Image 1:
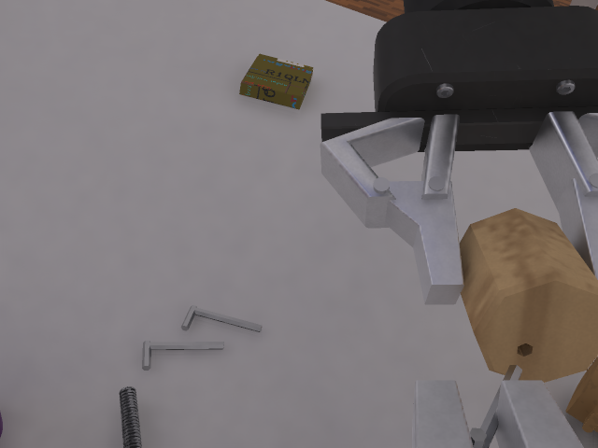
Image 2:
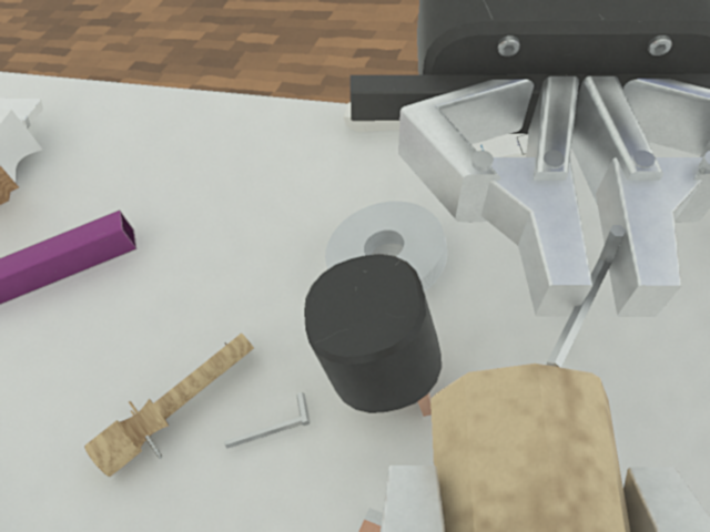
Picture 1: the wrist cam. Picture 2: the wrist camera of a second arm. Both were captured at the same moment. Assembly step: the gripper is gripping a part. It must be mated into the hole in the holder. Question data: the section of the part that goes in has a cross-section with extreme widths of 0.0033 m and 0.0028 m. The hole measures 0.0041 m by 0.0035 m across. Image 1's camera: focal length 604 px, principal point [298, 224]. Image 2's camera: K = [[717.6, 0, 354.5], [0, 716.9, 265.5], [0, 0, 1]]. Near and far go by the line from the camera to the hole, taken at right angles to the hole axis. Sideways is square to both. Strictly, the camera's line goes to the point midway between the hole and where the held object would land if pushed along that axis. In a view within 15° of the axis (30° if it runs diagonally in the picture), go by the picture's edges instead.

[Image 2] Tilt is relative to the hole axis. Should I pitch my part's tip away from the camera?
Yes.
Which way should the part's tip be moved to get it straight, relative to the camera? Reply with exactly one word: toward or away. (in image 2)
away
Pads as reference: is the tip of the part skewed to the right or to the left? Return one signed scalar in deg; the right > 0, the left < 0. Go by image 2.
-30
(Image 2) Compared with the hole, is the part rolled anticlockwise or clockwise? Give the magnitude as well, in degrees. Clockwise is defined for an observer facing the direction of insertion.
Clockwise, 3 degrees
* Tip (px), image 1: [515, 369]
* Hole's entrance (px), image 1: [524, 350]
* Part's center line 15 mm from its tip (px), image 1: [495, 414]
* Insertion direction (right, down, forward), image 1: [0.05, -0.46, 0.89]
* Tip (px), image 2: [552, 367]
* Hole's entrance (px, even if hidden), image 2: [536, 400]
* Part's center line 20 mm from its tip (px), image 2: [588, 294]
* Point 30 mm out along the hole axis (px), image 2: [521, 264]
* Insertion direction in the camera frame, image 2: [-0.01, 0.88, -0.48]
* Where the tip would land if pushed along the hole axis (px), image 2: [557, 400]
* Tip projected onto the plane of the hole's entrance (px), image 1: [508, 350]
